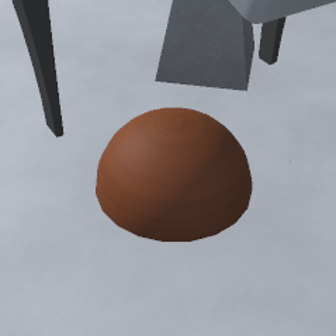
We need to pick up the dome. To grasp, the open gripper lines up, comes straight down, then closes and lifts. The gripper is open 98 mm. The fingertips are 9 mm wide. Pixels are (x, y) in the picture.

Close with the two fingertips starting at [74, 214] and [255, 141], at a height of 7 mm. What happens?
It's held firmly, and lifts cleanly.
